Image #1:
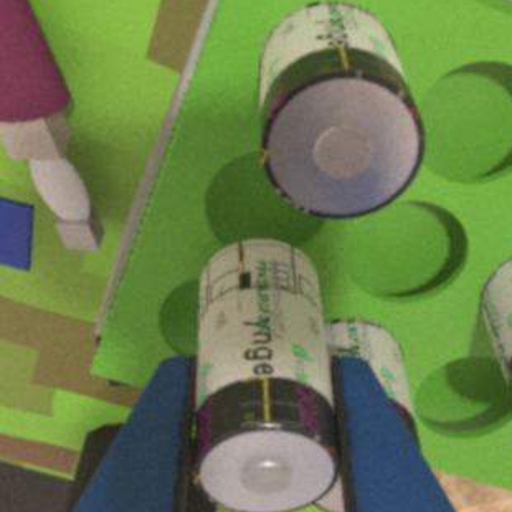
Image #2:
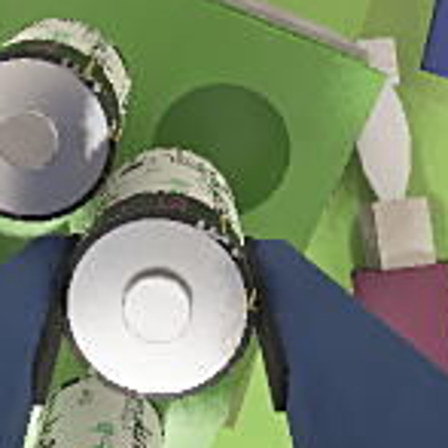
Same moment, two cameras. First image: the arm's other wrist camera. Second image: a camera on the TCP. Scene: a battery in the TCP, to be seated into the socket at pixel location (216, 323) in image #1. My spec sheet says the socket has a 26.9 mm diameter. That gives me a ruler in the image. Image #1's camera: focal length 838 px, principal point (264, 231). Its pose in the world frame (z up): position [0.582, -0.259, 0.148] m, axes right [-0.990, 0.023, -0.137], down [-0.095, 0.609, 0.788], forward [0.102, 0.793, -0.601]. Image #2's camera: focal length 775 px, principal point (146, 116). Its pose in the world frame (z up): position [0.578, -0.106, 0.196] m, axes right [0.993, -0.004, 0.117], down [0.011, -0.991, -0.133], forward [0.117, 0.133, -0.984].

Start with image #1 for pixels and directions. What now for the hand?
Tilt the battery's tail end 2 degrees left and 7 degrees toward the camera, pivoting on its leading end. Move the battery 9 mm left and 13 mm away from the camera. Then push it straight in.
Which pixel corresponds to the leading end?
(259, 283)
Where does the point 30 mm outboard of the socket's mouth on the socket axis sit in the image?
(209, 415)
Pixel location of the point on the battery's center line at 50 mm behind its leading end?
(267, 474)
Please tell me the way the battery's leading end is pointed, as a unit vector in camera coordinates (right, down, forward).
[-0.03, -0.62, 0.79]
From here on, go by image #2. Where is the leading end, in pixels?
(168, 214)
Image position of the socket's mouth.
(220, 152)
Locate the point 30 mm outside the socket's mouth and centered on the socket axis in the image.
(233, 206)
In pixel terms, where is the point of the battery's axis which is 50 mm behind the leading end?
(157, 307)
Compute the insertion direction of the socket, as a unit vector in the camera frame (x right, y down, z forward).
[0.03, -0.23, 0.97]
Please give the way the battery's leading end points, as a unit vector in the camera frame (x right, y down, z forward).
[0.06, -0.12, 0.99]
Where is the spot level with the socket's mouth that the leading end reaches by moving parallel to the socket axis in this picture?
(167, 211)
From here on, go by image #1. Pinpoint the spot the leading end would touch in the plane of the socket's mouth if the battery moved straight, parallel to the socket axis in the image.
(259, 279)
